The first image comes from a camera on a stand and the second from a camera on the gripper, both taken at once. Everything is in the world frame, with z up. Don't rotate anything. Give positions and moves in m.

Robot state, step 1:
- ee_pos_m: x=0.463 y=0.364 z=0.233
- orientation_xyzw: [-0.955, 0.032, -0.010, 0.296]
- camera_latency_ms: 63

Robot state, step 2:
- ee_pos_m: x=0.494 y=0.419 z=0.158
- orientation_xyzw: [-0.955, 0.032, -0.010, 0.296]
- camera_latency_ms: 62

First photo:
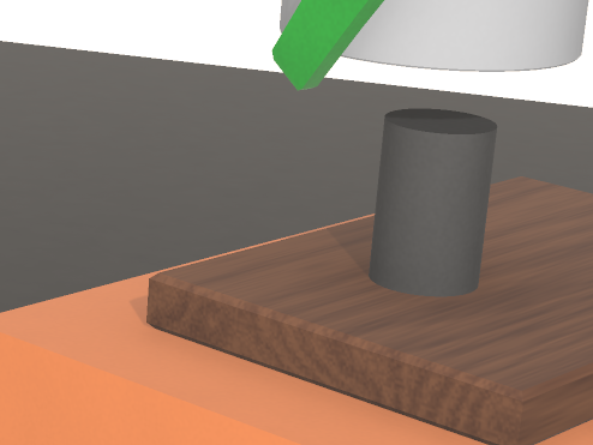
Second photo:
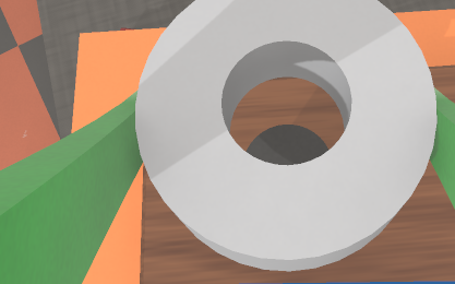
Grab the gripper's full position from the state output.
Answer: x=0.494 y=0.419 z=0.158
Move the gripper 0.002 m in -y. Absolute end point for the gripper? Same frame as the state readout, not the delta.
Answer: x=0.494 y=0.417 z=0.158
